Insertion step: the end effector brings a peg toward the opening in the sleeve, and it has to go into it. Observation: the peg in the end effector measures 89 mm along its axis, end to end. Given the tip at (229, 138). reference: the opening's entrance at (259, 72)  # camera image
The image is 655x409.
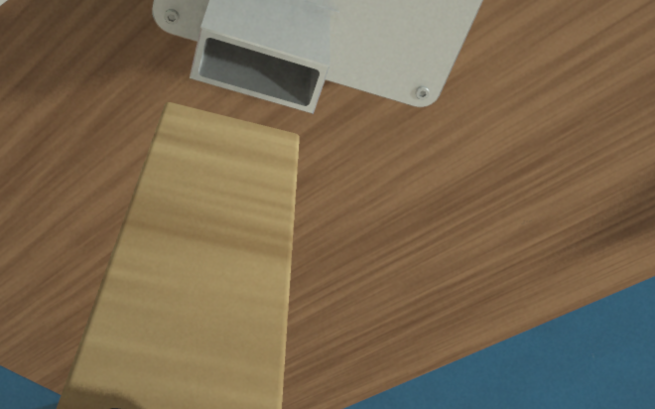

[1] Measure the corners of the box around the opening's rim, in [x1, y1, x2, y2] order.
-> [197, 36, 320, 107]
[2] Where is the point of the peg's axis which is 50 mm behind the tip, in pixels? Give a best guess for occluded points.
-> (194, 309)
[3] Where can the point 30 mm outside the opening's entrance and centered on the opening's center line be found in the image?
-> (248, 137)
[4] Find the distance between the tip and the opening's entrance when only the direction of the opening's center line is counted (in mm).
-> 34 mm
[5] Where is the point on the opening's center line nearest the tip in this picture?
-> (246, 148)
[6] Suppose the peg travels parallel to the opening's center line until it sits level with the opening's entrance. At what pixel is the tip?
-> (244, 64)
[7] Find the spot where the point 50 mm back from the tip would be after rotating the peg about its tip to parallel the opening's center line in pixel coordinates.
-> (194, 309)
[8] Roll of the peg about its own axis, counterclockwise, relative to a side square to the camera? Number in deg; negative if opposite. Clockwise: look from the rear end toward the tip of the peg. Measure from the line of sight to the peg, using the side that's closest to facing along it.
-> -1.3
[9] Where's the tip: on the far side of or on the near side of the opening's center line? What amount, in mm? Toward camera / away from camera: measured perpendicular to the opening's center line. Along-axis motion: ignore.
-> near side, 1 mm
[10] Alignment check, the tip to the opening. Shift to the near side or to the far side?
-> far side
